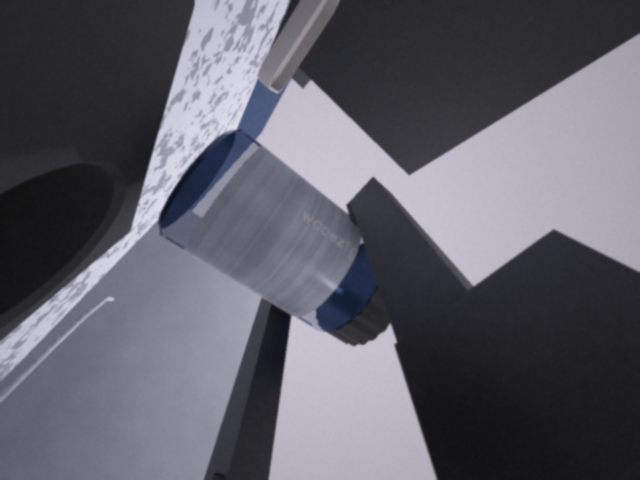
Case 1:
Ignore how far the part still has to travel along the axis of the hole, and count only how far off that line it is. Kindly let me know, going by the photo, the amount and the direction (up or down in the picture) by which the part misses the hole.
Up, 38.4 mm
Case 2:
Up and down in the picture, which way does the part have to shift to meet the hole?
Down
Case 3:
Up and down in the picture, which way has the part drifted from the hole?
Up
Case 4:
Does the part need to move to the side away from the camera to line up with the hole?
No
